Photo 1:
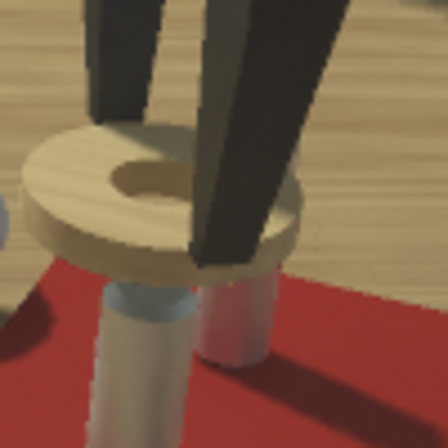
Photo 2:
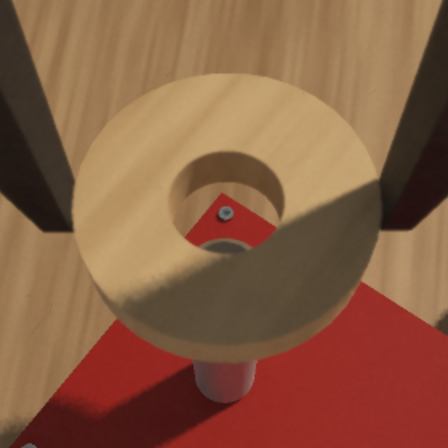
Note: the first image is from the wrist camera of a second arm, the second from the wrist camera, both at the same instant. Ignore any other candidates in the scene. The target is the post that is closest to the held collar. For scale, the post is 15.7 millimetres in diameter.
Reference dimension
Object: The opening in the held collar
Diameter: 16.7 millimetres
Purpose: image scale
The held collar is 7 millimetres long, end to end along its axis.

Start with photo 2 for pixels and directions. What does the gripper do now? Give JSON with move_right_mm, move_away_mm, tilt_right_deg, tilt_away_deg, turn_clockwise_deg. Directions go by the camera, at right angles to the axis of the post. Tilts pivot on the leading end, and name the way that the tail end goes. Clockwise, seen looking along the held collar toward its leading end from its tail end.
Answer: {"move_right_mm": -0.3, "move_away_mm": -0.1, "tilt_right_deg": 0, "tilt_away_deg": 0, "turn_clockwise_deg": 0}
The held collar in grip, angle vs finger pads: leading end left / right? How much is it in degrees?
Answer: 0 degrees
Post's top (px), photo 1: (151, 286)
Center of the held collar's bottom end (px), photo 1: (158, 219)
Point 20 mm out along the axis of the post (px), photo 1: (165, 175)
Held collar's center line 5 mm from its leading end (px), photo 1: (161, 191)
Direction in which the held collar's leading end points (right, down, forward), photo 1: [-0.07, 0.87, 0.48]
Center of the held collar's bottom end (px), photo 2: (226, 229)
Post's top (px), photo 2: (224, 271)
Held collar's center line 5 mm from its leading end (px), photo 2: (226, 208)
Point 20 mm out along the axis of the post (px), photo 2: (223, 195)
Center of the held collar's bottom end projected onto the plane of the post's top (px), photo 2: (226, 270)
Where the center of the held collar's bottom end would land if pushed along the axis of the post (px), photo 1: (150, 285)
